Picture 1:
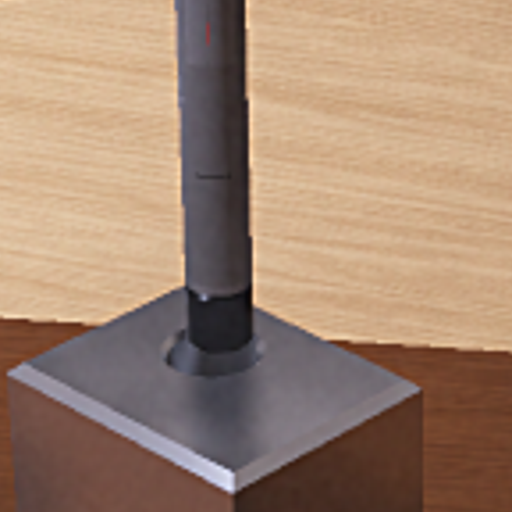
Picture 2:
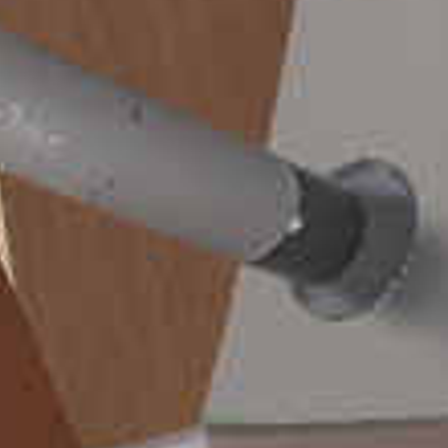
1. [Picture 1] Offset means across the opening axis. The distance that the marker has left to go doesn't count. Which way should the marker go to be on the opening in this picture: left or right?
left

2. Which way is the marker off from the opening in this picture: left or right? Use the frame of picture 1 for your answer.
right

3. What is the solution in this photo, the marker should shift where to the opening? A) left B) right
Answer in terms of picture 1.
A

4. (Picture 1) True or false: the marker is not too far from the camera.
False

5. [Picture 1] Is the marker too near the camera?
No

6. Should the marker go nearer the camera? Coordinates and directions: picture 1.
Yes
